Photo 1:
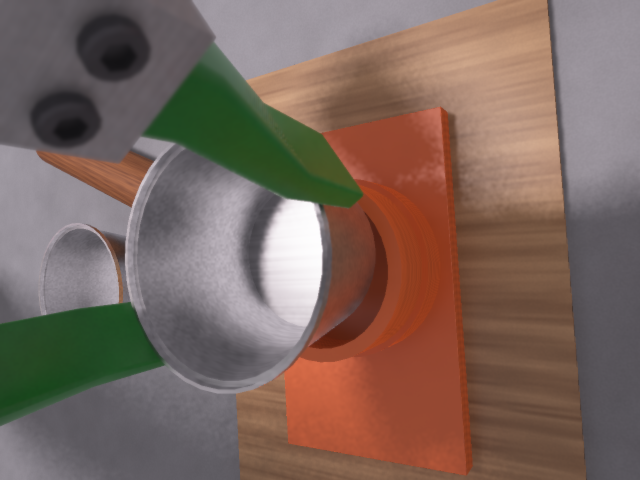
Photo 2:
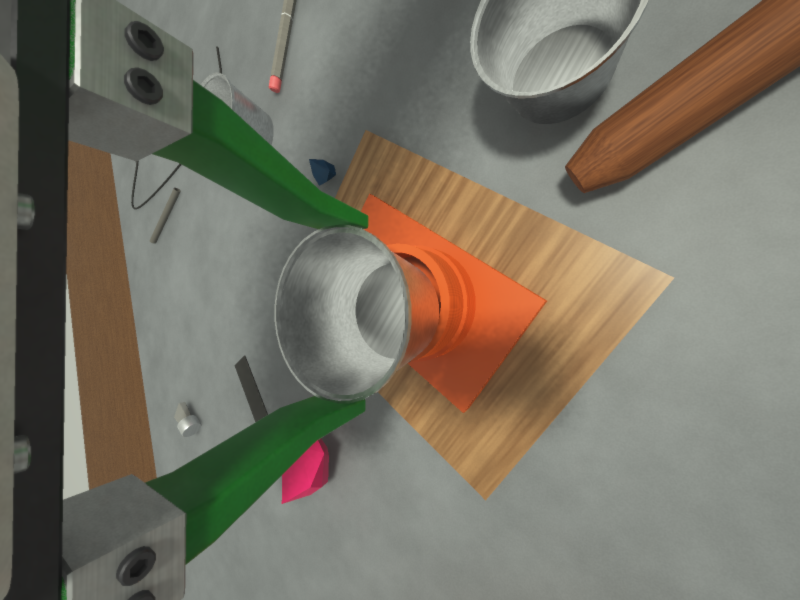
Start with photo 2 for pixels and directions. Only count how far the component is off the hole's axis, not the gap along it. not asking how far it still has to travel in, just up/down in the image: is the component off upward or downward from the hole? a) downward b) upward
a
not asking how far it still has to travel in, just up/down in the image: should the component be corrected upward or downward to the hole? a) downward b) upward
b
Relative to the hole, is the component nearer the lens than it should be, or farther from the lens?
Nearer
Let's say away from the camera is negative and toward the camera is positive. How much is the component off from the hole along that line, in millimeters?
+4 mm
